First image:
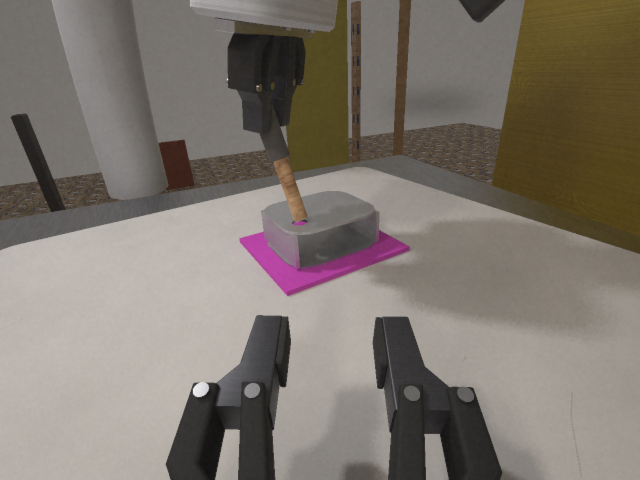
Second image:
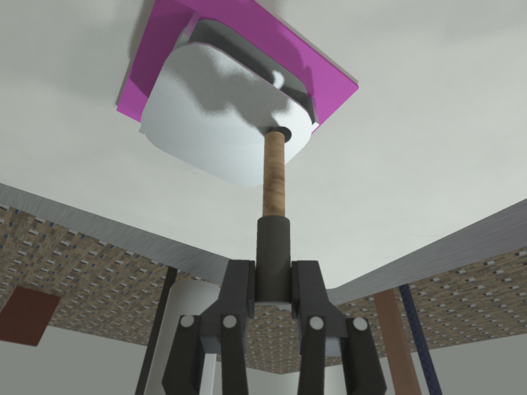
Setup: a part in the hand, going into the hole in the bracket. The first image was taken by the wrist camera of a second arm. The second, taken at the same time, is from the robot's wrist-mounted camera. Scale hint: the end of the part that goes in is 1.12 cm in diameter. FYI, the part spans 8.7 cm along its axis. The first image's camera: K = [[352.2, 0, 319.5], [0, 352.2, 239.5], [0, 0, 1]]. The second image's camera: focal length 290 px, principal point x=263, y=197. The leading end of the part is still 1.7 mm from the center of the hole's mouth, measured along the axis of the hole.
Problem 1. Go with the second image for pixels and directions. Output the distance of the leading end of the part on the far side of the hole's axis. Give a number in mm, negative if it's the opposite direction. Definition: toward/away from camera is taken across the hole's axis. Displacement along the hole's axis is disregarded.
0.3
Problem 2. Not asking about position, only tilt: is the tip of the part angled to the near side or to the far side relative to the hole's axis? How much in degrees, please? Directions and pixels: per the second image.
Near side, 16°
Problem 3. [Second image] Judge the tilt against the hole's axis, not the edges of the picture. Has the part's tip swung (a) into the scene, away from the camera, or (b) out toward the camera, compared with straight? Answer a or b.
b
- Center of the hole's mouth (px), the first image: x=299, y=222
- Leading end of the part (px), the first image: x=301, y=218
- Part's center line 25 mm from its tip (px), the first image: x=290, y=188
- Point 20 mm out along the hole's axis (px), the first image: x=297, y=198
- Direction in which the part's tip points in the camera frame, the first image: [0.31, 0.89, 0.33]
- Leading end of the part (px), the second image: x=274, y=137
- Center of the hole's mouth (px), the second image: x=280, y=135
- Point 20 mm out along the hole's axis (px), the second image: x=281, y=159
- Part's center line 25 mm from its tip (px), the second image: x=274, y=177
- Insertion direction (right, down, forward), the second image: [0.03, -0.76, 0.65]
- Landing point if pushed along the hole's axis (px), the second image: x=274, y=135
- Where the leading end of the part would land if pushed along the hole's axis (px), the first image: x=301, y=220
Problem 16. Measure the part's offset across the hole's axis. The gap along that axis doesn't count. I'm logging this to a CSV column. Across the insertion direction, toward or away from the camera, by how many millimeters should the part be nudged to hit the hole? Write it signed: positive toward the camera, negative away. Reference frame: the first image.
3.3
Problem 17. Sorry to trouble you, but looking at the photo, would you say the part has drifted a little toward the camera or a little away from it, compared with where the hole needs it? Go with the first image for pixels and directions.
away
